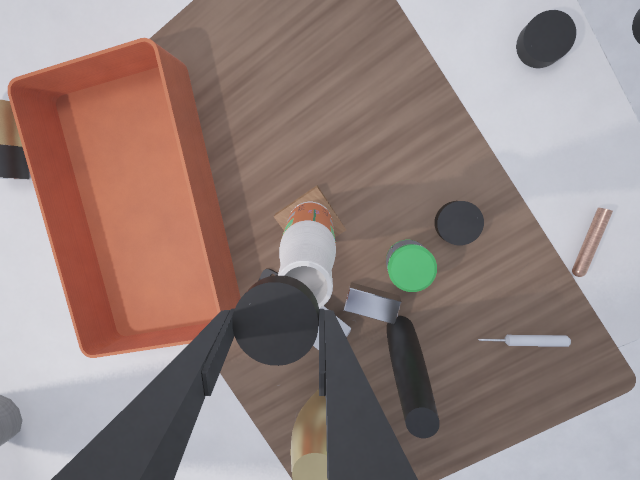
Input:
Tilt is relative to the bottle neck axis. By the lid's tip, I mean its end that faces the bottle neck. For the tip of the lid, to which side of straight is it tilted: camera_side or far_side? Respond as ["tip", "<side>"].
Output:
["tip", "far_side"]
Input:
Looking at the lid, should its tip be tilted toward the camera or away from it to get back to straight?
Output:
toward
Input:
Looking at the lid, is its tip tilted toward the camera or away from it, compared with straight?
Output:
away
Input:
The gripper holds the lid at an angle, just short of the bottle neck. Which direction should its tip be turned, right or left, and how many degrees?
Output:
Left, 4 degrees
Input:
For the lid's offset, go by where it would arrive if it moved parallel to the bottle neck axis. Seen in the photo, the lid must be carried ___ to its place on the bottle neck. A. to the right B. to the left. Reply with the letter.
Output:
A
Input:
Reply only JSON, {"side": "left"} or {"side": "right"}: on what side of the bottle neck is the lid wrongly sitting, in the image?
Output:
{"side": "left"}
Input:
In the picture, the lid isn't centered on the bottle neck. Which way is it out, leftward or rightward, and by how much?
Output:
Leftward, 8.8 mm
